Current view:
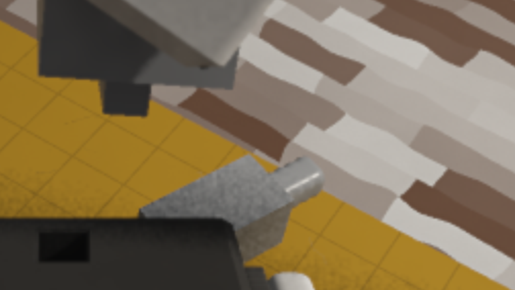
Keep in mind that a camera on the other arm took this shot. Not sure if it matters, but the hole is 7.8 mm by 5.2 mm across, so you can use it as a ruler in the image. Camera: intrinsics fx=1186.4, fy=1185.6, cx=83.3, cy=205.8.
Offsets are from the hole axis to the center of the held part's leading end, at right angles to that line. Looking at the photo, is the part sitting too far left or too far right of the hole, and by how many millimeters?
Too far right, 6 mm

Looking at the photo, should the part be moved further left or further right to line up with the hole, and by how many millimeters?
Further left, 6 mm

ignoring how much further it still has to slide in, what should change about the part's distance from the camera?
make it closer

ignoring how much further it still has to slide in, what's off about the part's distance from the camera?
it's too far

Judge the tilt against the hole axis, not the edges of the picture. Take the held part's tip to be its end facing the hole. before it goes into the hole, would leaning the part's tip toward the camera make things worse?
no

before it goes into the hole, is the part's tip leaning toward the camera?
no

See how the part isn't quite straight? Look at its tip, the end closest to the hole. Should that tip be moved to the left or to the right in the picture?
Right

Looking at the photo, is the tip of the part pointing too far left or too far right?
It's pointing too far left.
